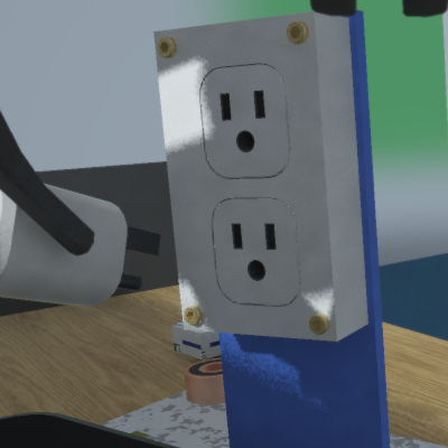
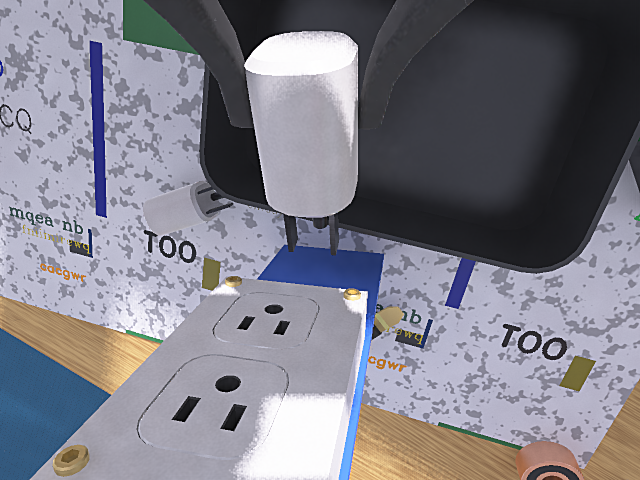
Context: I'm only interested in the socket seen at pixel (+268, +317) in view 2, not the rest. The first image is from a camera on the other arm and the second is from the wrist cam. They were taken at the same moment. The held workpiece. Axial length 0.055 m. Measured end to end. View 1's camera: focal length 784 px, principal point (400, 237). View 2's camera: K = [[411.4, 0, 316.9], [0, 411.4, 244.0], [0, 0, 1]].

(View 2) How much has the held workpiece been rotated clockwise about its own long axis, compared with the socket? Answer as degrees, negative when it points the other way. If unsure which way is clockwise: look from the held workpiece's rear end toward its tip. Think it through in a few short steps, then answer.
Across its tip, its midline runs from (294, 235) to (340, 238)
Matched to the socket, that would run from (295, 235) to (339, 238)
So it's rolled about 1° counterclockwise
Answer: -1

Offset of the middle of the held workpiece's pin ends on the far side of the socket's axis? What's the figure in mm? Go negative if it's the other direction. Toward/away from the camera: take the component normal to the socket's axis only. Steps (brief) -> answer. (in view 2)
View 2: tip at (317, 237), socket at (268, 317)
View 1: tip at (139, 262), socket at (254, 252)
Let g be the gap along the axis, d the offset away from view 2's camera, and s the offset to the right in view 2
s ≈ 16.2 mm
In view 2 it looks 23.6 mm out along the axis: 0.86 g + 0.52 d - 0.03 s = 23.6
In view 1 it looks -6.9 mm across the axis (down is positive): 1.0 d + 0.01 s = -6.9
Solving: g = 32.3 mm, d = -7.1 mm
Answer: -7.1

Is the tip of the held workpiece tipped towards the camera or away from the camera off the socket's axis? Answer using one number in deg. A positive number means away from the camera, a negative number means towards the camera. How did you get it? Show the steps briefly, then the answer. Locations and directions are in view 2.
If it were straight, the held workpiece would be seen about 70° from end-on
It's seen about 51° from end-on
Its rear end leans 70 - 51 = 19° towards the camera, so its tip points away from the camera
Answer: 19

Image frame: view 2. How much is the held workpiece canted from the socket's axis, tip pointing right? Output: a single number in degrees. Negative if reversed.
5

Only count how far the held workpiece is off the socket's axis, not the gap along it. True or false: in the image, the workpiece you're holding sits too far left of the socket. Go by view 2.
False
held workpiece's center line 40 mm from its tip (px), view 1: (23, 239)
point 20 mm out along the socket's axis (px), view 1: (215, 264)
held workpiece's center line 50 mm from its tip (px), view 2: (303, 68)
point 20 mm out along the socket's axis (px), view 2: (266, 265)
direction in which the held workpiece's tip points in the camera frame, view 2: [0.06, 0.77, 0.64]
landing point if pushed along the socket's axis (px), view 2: (316, 327)
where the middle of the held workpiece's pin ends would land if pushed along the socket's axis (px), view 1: (209, 244)

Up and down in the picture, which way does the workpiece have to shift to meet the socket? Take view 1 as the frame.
Down

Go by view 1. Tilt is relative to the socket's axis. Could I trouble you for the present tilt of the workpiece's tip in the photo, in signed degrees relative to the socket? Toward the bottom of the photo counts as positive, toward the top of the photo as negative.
+18°

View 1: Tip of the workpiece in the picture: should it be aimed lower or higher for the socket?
higher
